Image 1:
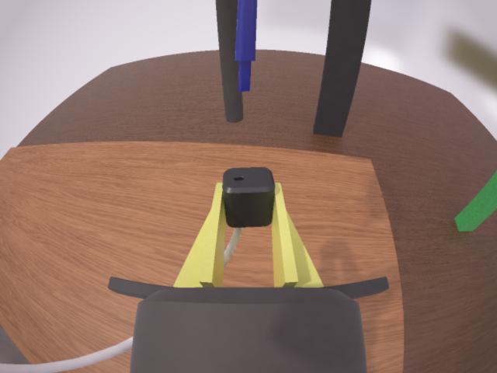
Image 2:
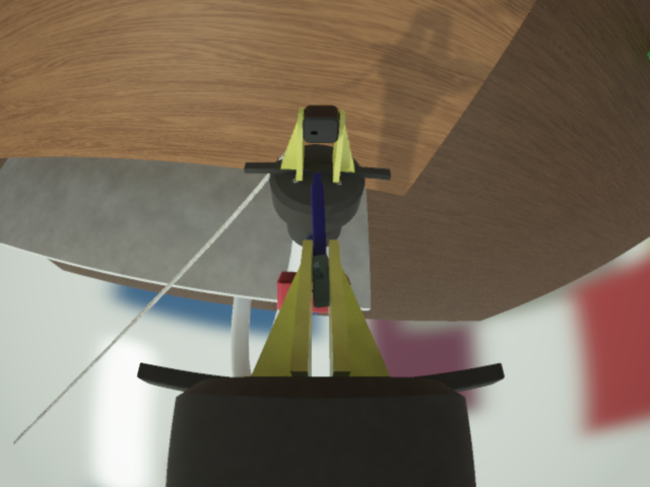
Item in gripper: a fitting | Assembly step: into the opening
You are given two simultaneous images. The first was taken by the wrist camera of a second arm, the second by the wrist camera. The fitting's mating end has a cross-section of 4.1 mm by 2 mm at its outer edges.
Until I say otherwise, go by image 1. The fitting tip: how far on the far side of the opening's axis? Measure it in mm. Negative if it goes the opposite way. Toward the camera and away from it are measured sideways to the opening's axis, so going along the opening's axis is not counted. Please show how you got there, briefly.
Image 1: leading end at [244, 90], opening at [239, 178]
Image 2: leading end at [316, 174], opening at [314, 133]
Let g be the gap along the axis, d the offset away from image 1's camera, and s the offset to the right in image 1
s ≈ 3.0 mm
In image 1 it looks 29.7 mm out along the axis: 0.82 g + 0.57 d - 0.01 s = 29.7
In image 2 it looks 22.3 mm out along the axis: 0.45 g - 0.89 d - 0.07 s = 22.3
Solving: g = 39.8 mm, d = -5.2 mm
Answer: -5.2
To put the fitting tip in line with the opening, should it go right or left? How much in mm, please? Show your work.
Leading end at [244, 90], opening at [239, 178]
Gap along the axis ≈ 39.9 mm
Pushed straight in, it lands at [245, 185]
Its miss has a component of 6.7 px right
Scale that way ≈ 2.28 px/mm
Offset = 6.7 / 2.28 = 2.9 mm
Answer: left, 2.9 mm
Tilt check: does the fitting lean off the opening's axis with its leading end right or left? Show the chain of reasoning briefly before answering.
Leading end at [244, 90]
20 mm back along its center line: [246, 33]
If it were straight, that would be at [243, 33]
The difference has a component of 3.2 px right
At about 3.17 px/mm, that's 3.2 / 3.17 = 1.0 mm
Its tail end leans asin(1.0 / 20) = 3° that way, so its leading end points left
Answer: left
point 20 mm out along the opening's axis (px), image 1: [237, 137]
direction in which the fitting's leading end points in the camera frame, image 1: [-0.04, 0.80, 0.60]
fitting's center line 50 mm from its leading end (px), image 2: [319, 246]
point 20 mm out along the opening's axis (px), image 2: [312, 148]
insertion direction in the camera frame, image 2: [0.01, -0.76, 0.65]
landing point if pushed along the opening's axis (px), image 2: [318, 139]
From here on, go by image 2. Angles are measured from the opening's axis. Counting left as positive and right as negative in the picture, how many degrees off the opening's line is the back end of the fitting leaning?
-3°
